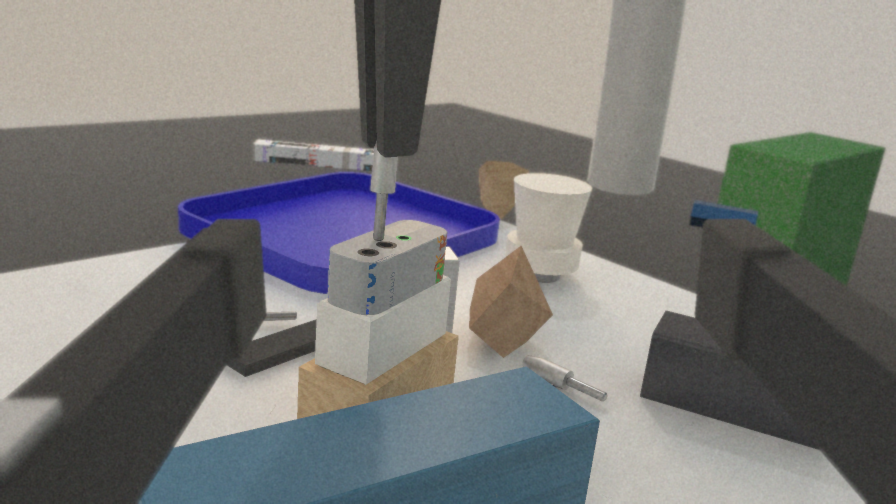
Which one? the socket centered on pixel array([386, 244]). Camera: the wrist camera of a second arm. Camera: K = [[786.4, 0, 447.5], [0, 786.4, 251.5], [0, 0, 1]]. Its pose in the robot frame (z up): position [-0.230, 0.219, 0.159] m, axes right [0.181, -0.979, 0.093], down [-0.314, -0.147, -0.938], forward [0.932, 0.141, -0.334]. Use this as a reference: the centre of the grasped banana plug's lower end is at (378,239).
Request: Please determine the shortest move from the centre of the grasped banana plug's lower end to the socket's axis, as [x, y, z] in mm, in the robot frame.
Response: [-3.3, -3.9, 0.0]
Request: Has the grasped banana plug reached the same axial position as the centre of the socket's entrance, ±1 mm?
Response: yes
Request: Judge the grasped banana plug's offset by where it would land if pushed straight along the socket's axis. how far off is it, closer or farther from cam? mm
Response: farther, 4 mm
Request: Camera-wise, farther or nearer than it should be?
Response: Farther
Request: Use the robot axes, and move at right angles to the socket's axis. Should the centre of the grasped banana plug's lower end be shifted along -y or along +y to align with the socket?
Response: -y
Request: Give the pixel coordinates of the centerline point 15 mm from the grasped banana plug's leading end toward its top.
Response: (381,199)
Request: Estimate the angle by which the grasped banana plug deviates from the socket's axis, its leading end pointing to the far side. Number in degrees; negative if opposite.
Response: -3
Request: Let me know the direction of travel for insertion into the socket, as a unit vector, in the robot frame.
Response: [0.00, 0.00, -1.00]
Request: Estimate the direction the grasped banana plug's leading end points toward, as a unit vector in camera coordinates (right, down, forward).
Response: [-0.11, 0.95, 0.28]
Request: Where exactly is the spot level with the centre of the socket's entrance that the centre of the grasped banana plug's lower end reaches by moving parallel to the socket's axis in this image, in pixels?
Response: (378,240)
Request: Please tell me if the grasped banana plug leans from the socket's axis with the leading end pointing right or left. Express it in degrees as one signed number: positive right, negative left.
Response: -1
